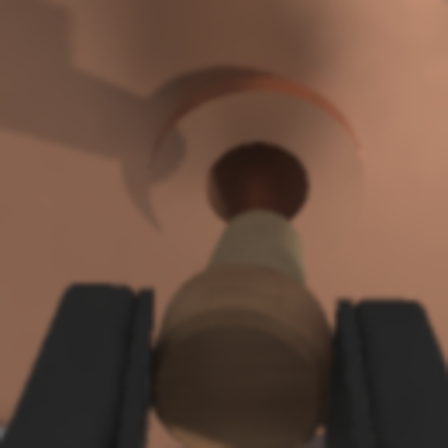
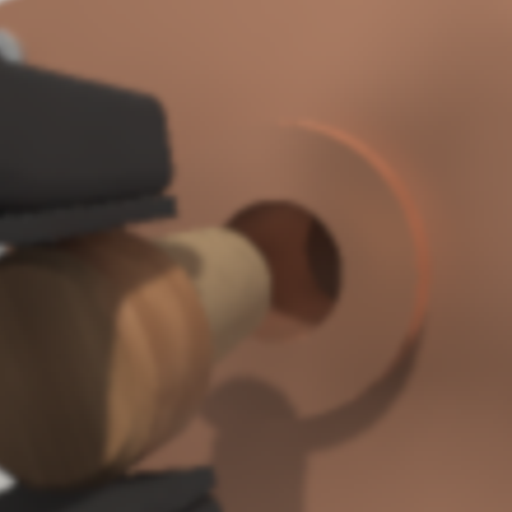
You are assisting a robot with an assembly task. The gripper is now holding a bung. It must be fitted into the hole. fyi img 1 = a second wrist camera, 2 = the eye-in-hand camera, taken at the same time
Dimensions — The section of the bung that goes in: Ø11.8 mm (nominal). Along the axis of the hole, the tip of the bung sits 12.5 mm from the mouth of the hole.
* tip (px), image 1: [260, 248]
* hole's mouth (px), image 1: [257, 187]
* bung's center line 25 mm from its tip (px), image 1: [237, 390]
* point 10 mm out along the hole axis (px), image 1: [260, 235]
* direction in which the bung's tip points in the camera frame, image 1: [0.10, -0.30, 0.95]
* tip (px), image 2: [217, 285]
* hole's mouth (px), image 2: [274, 271]
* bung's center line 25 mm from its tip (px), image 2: [43, 372]
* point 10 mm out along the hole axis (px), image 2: [230, 282]
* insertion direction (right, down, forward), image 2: [0.30, -0.04, 0.95]
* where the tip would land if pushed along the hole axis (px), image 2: [275, 271]
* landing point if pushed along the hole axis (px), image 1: [257, 187]
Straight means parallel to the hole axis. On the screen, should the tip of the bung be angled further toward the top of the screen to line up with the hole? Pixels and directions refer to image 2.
No
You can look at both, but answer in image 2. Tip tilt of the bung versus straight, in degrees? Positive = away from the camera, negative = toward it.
-5°
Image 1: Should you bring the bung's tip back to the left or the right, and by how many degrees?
The left, 6°
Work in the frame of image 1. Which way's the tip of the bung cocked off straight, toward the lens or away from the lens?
Away
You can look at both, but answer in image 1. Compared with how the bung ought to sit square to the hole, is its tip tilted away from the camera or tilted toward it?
Away from the camera
